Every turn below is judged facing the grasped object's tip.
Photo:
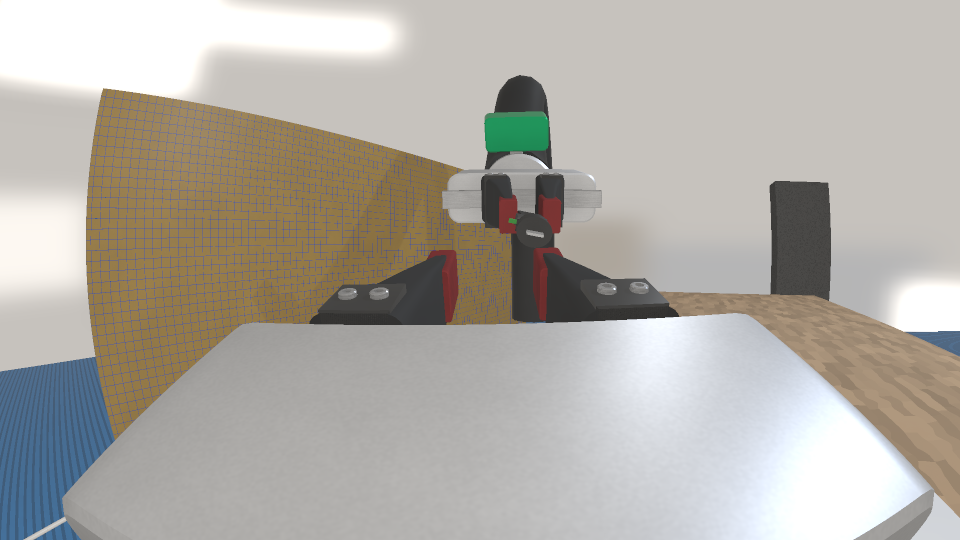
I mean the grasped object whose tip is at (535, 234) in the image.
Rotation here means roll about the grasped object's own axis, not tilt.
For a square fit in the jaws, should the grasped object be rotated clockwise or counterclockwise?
Counterclockwise
